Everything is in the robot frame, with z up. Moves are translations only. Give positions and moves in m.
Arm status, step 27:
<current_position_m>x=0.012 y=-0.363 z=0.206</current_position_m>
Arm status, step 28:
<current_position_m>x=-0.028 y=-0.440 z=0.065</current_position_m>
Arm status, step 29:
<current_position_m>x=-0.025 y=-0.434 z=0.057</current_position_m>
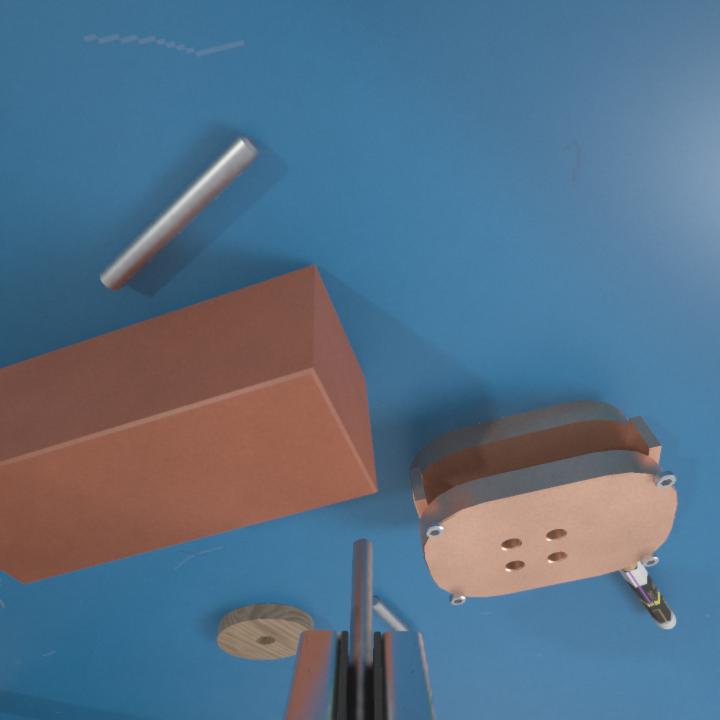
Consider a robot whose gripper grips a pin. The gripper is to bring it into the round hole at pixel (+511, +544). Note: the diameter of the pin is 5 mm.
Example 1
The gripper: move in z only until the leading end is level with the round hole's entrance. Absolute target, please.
x=-0.025 y=-0.434 z=0.055
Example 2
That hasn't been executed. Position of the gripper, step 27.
x=0.012 y=-0.363 z=0.206
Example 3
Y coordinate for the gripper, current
-0.434 m
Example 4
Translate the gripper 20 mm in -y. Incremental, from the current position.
x=0.000 y=-0.020 z=0.000
